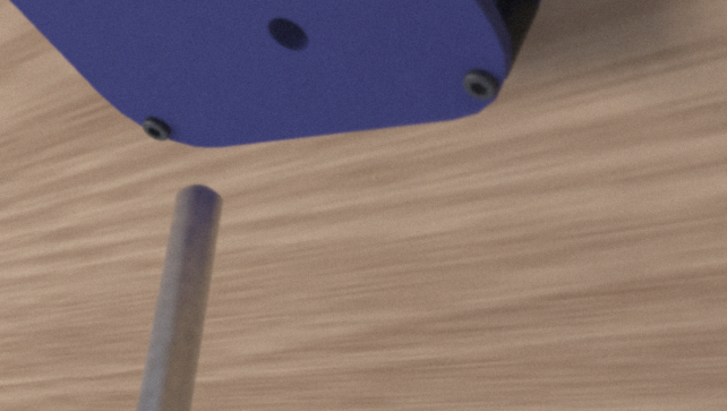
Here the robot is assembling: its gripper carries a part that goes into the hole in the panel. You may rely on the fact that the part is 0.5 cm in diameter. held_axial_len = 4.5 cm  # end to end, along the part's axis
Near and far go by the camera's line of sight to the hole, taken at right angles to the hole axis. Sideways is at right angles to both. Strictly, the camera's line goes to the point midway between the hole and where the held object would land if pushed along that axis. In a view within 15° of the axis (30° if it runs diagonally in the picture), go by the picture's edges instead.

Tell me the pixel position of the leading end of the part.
(200, 193)
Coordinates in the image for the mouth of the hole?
(288, 34)
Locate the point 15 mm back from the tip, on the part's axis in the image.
(180, 311)
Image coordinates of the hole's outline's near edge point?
(295, 23)
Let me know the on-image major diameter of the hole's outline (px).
45
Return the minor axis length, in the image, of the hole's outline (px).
26
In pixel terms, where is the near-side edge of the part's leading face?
(204, 185)
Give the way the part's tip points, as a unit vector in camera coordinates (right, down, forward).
[0.00, -0.82, 0.57]
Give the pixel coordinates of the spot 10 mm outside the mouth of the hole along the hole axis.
(251, 95)
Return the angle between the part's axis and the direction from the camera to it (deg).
55
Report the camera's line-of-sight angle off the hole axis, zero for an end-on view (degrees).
54
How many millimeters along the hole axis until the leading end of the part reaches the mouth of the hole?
23.2 mm
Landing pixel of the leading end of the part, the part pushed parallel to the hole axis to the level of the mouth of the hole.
(290, 46)
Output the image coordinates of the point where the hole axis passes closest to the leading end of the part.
(197, 182)
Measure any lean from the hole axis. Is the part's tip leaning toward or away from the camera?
It's leaning away from the camera.
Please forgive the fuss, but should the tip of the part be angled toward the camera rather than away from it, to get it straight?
Yes
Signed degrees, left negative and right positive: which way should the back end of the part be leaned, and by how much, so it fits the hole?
-17°
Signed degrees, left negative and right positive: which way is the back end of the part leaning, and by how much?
+17°
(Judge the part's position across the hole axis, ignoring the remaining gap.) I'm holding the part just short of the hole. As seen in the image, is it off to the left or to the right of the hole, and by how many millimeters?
To the right, 0.9 mm
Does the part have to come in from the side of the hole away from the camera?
Yes
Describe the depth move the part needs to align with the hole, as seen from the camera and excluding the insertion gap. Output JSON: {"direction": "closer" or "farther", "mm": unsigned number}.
{"direction": "closer", "mm": 1.8}
